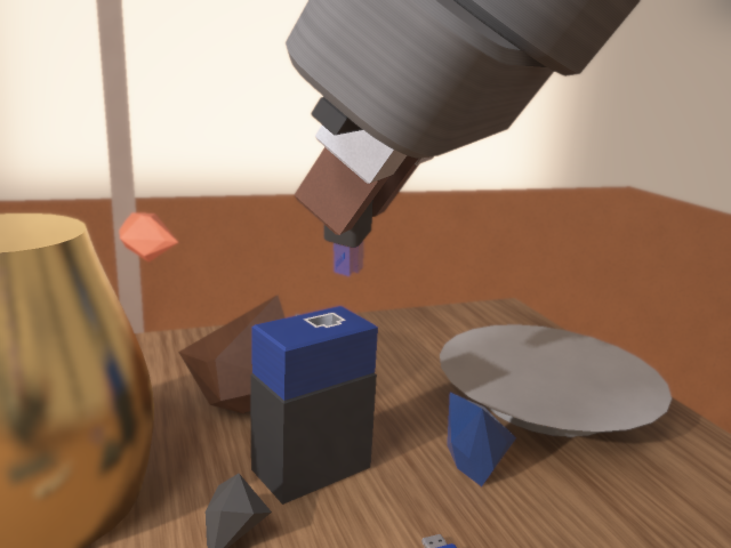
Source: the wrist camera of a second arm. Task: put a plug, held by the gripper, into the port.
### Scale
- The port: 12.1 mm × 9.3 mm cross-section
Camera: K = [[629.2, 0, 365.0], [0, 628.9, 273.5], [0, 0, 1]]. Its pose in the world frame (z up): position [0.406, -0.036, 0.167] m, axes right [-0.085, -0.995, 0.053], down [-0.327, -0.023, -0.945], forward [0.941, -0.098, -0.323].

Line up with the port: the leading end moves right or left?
left
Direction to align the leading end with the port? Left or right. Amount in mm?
left, 8.4 mm
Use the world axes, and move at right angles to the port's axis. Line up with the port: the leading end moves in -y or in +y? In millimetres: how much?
+y, 8.7 mm
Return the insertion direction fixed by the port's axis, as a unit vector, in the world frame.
[0.00, 0.00, -1.00]
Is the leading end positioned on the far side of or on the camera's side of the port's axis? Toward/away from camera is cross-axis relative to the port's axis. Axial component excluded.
far side
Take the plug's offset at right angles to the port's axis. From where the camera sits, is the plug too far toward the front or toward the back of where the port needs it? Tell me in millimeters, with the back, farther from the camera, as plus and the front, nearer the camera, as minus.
+5.2 mm
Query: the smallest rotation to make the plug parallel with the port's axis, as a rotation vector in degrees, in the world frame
[3, 17, 0]
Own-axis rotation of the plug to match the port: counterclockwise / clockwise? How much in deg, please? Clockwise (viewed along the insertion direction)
clockwise, 30 deg
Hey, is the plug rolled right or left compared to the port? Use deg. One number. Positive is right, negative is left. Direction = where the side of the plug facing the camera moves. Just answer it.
30
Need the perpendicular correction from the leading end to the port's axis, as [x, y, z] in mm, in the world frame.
[-4.7, 8.7, 0.0]
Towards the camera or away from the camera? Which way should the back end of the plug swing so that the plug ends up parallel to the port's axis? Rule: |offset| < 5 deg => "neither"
away
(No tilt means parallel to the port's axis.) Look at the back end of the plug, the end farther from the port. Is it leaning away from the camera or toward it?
Toward it
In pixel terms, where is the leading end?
(348, 267)
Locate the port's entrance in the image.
(324, 319)
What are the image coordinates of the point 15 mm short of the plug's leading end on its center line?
(348, 234)
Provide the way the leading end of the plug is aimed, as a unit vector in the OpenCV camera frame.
[-0.02, 0.81, 0.58]
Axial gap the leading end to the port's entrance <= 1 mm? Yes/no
no
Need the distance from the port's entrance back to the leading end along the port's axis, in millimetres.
20.9 mm
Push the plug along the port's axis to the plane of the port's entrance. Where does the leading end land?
(345, 315)
